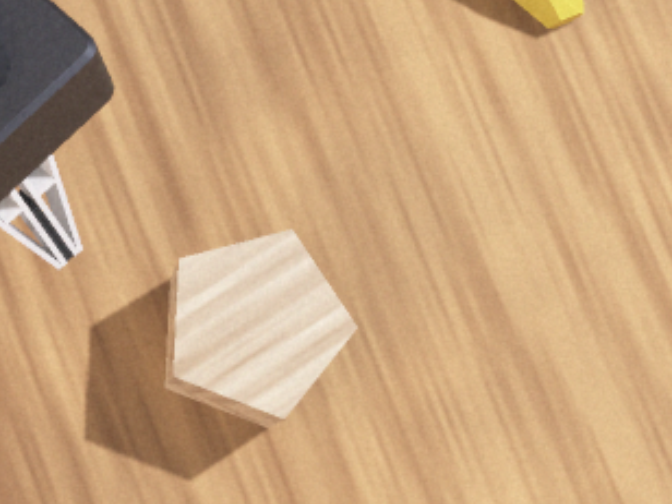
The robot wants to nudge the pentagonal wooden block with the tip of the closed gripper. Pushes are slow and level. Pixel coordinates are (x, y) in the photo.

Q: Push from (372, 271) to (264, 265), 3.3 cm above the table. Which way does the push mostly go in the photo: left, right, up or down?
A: left

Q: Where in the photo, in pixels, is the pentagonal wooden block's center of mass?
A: (250, 329)

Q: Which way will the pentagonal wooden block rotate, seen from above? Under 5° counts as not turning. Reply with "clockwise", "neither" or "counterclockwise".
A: counterclockwise
